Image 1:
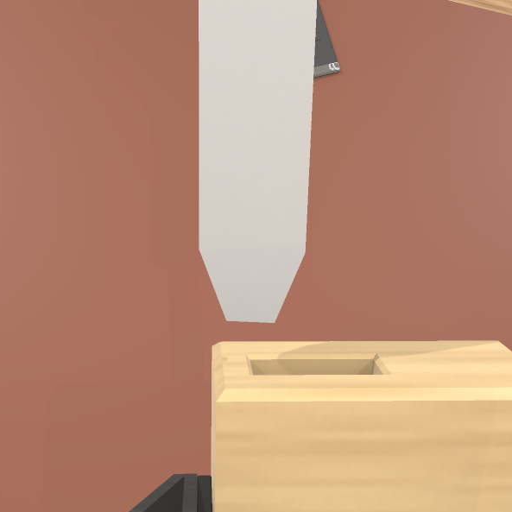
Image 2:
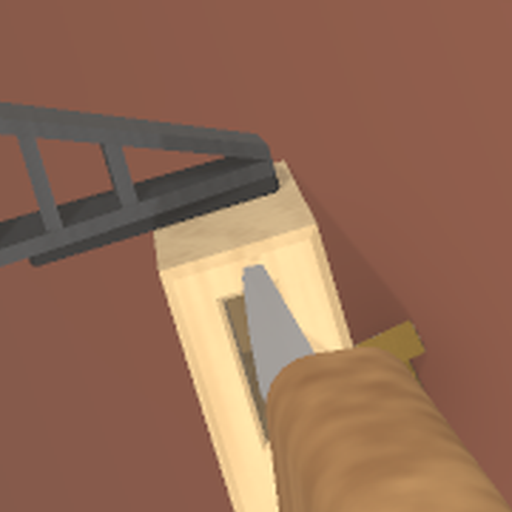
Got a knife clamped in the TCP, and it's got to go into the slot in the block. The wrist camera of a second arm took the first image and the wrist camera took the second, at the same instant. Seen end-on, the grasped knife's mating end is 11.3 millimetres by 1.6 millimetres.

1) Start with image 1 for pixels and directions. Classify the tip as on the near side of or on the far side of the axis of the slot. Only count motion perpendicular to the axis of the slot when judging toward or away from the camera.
near side

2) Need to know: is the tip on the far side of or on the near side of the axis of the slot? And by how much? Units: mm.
near side, 1 mm

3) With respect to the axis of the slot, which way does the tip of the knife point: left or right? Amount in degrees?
0°

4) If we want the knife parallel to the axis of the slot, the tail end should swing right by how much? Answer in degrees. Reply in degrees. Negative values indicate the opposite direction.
0

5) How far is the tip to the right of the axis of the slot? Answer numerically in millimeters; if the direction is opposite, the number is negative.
-7

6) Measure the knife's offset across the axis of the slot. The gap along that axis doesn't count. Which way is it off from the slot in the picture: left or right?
Left

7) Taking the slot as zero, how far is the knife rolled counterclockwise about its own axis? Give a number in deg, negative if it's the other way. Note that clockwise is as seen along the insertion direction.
-9

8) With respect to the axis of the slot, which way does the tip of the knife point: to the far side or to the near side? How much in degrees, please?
near side, 3°
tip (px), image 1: (250, 320)
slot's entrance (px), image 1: (315, 363)
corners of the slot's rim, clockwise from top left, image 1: (249, 355), (373, 354), (385, 372), (253, 373)
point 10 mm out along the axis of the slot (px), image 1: (321, 279)
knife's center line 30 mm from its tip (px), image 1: (257, 27)
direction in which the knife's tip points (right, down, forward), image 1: [0.00, 0.96, 0.28]
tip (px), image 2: (250, 306)
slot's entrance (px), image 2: (270, 366)
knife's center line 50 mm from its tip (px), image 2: (341, 484)
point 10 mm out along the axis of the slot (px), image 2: (280, 398)
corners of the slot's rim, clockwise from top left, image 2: (222, 302), (274, 286), (317, 429), (266, 445)
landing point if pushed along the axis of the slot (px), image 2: (245, 292)
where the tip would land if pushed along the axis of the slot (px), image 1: (249, 364)
